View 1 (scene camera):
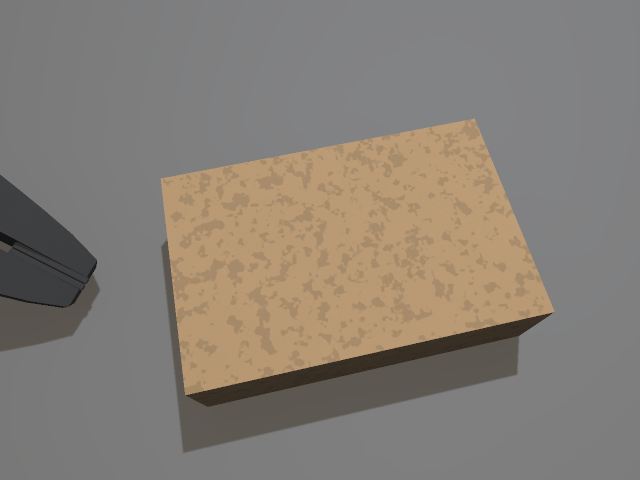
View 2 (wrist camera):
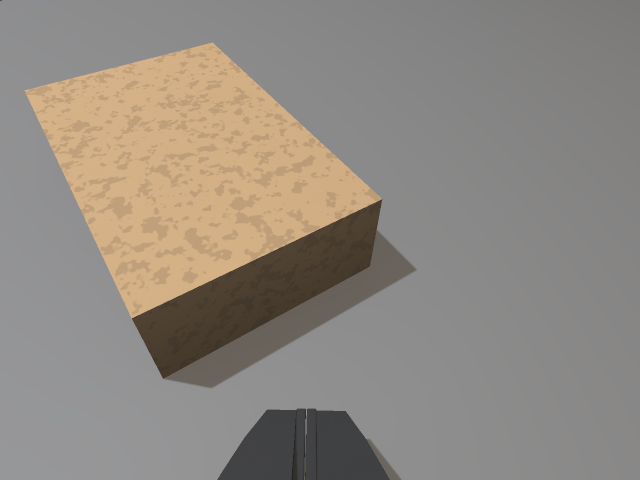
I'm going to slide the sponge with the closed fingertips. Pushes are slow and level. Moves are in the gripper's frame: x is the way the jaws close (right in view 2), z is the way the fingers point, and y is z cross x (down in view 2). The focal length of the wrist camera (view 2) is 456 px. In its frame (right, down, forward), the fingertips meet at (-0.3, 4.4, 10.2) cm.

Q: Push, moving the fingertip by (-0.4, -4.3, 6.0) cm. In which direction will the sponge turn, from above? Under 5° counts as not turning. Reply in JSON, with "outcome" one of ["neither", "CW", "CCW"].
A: {"outcome": "CCW"}
